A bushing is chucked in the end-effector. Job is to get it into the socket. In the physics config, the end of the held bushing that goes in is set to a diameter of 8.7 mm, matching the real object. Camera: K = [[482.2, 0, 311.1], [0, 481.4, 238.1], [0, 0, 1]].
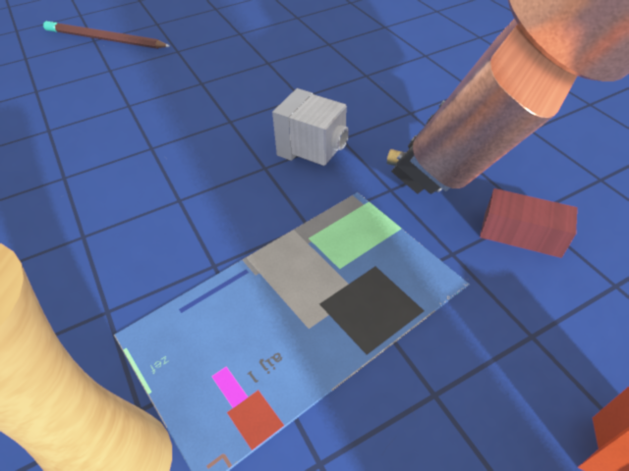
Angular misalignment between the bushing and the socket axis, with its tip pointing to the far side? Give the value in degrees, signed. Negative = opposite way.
-5.2
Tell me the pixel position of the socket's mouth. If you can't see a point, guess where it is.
[343, 138]
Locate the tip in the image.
[389, 156]
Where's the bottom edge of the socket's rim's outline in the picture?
[340, 147]
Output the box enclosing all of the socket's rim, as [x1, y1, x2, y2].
[339, 130, 347, 147]
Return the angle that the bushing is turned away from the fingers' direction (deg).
63.9°
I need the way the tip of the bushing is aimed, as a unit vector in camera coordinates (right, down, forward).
[-0.92, -0.29, 0.27]
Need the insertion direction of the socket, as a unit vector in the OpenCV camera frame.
[-0.87, -0.37, 0.34]
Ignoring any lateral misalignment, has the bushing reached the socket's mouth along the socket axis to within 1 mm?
No
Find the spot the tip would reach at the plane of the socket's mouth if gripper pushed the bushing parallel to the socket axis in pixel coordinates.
[342, 141]
